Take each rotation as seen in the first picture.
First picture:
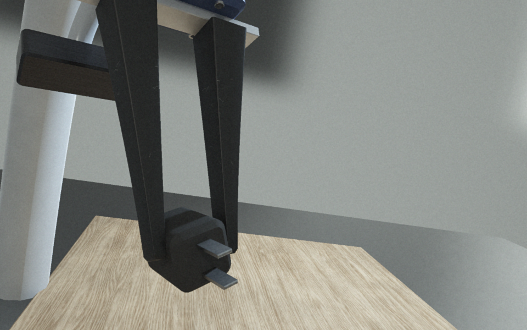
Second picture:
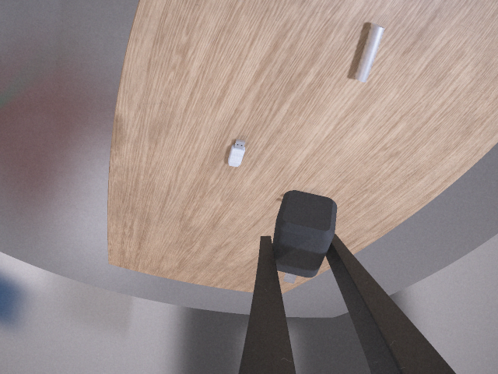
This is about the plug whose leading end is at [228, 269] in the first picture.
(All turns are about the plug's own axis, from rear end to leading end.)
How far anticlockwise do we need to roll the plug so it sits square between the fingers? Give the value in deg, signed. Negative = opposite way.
-19
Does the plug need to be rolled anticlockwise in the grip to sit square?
no
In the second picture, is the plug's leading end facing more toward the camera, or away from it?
away
